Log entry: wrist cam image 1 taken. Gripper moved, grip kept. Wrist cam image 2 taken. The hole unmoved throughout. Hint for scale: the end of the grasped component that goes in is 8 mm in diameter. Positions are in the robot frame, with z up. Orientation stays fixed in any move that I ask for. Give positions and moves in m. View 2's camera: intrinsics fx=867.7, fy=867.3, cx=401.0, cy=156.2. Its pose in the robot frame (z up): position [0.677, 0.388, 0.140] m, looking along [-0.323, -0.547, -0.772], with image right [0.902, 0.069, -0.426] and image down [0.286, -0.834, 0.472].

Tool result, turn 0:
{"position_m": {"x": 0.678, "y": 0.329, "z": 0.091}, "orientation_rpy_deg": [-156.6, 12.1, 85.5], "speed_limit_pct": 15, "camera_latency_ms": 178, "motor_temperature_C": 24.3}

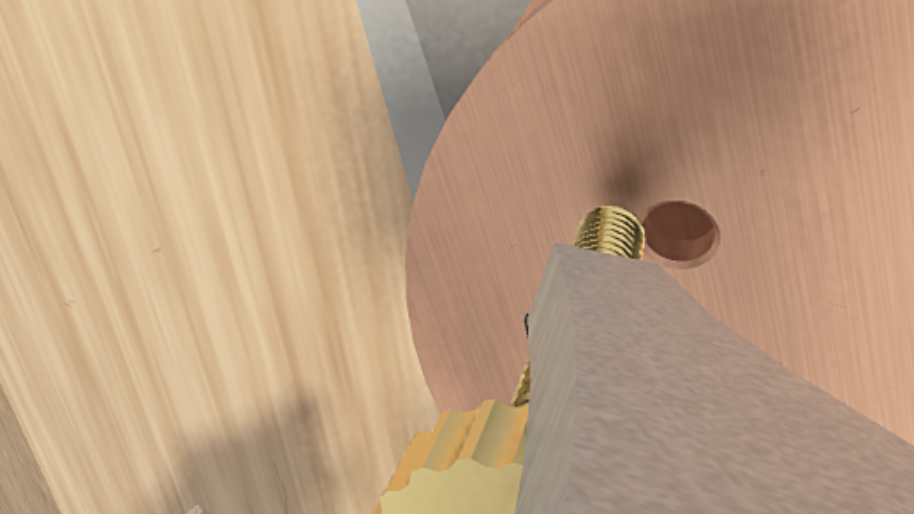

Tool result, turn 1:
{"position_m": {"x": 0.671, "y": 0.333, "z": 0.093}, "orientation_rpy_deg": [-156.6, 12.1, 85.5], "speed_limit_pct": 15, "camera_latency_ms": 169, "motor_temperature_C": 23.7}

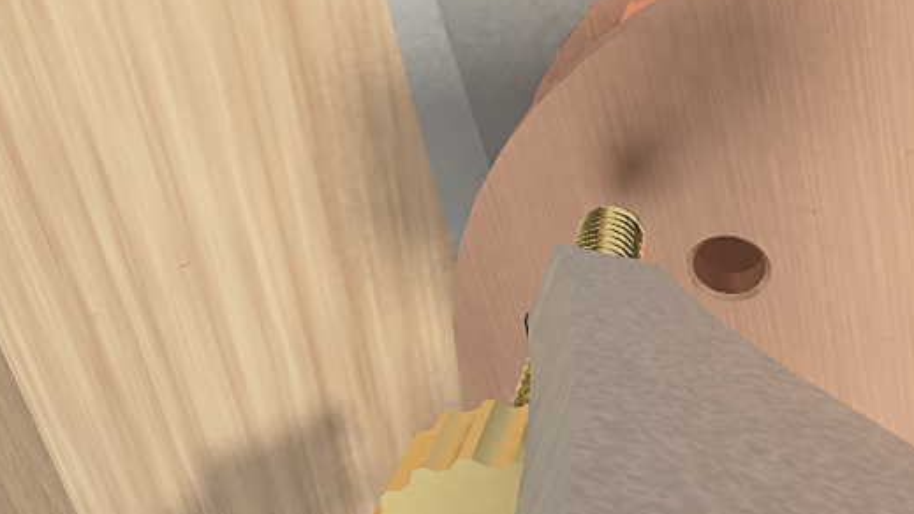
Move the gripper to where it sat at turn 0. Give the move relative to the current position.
{"x": 0.007, "y": -0.004, "z": -0.002}
